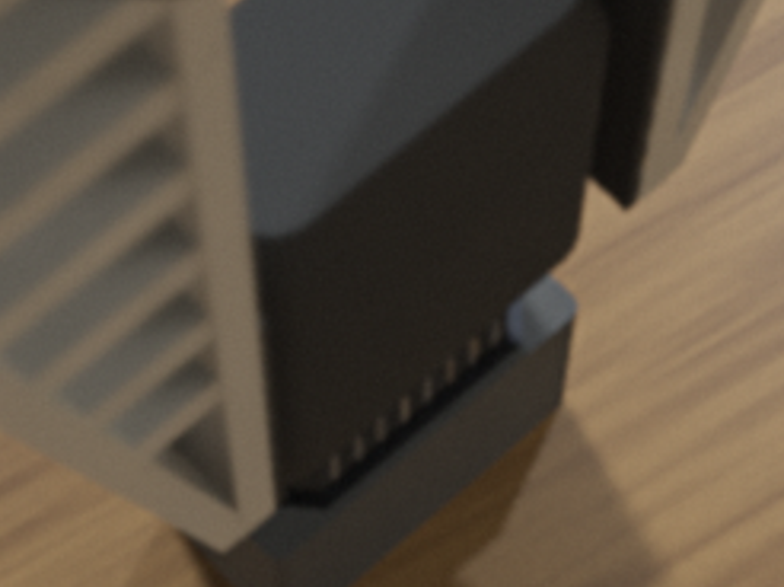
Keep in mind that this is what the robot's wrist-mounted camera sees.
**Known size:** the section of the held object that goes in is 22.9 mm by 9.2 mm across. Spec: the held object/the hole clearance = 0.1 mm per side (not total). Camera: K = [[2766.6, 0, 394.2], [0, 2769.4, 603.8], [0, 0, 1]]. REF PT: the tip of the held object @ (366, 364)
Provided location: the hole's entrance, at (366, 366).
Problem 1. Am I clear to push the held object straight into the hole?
Yes. It's lined up and straight, so slide it straight in.
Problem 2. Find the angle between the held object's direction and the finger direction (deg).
0°
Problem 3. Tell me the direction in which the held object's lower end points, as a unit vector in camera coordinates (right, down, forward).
[0.00, 0.32, 0.95]
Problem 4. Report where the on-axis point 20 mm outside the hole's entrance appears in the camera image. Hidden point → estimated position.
(364, 225)
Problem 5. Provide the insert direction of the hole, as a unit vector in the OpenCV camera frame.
[0.00, 0.32, 0.95]
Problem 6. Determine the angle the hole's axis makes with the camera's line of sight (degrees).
24°
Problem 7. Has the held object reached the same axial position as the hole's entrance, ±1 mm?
Yes
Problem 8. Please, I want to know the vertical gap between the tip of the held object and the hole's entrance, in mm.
0.2 mm
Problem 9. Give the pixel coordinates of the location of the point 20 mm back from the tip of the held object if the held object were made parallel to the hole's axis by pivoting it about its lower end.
(364, 223)
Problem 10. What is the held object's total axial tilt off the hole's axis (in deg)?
0°
